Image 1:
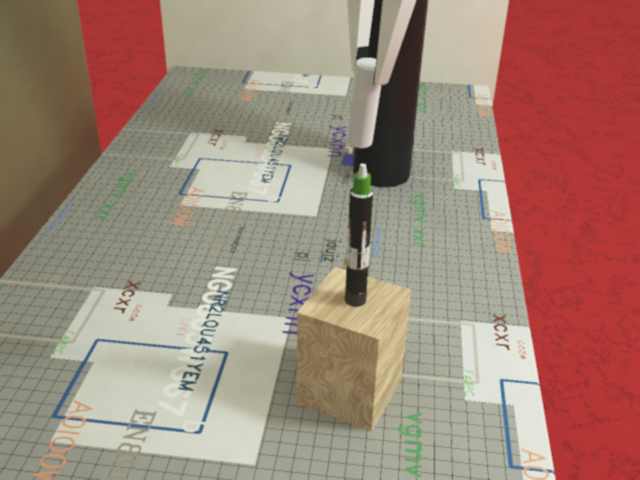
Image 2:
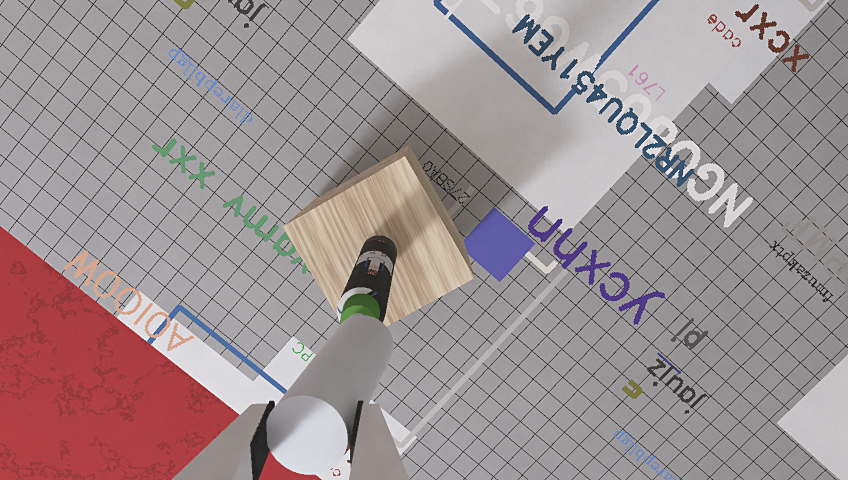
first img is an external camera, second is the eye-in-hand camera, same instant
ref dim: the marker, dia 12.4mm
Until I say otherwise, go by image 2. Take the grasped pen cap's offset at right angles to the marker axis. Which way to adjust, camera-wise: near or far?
Far.
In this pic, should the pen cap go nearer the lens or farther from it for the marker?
Farther
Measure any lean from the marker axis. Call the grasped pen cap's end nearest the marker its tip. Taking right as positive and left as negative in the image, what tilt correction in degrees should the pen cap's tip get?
-7°
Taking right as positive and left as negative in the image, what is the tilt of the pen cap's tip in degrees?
7°
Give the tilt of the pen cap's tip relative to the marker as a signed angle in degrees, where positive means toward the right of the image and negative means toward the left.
+7°
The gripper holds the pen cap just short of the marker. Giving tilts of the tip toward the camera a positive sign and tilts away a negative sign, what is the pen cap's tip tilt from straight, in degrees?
+2°
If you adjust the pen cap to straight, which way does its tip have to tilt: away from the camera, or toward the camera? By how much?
Away from the camera, 2 degrees
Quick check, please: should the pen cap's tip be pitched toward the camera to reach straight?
No
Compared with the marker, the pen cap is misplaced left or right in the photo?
Right
